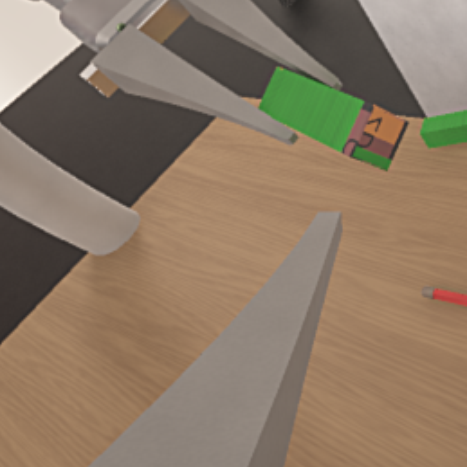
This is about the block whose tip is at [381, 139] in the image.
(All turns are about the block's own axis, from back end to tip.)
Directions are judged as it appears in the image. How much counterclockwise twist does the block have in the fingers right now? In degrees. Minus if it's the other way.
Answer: 19
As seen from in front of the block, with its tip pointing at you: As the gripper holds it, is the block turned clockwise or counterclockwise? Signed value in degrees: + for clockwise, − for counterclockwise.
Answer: -19
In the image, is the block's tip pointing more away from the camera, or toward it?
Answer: toward
